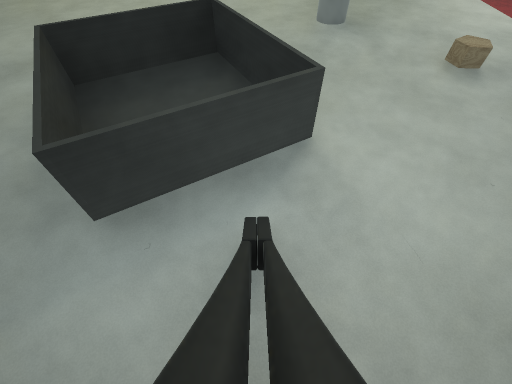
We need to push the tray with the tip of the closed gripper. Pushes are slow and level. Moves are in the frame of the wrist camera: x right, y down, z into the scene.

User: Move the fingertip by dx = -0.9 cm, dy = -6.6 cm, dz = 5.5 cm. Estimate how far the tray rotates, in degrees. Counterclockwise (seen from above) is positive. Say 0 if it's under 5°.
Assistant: 9

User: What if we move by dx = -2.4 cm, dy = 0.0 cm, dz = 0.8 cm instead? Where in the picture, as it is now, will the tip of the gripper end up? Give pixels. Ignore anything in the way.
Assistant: (217, 227)

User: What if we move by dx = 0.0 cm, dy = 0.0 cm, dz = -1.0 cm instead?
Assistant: (257, 232)
